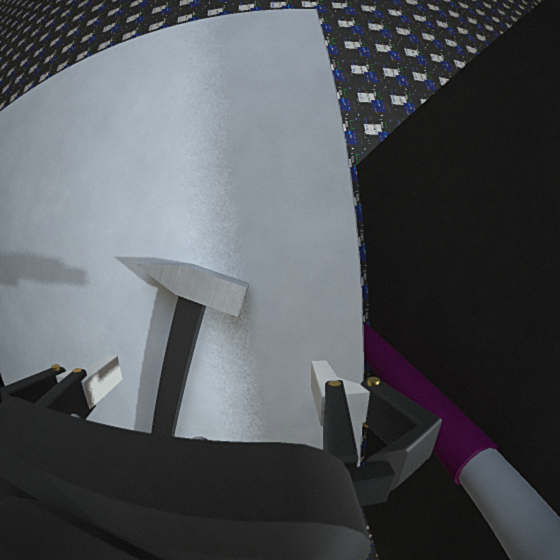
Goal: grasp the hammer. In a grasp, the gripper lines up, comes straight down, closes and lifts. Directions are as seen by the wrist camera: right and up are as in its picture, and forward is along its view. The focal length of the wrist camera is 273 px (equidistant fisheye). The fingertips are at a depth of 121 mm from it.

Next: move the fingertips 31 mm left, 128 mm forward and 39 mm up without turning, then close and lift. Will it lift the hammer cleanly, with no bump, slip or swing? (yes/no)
yes
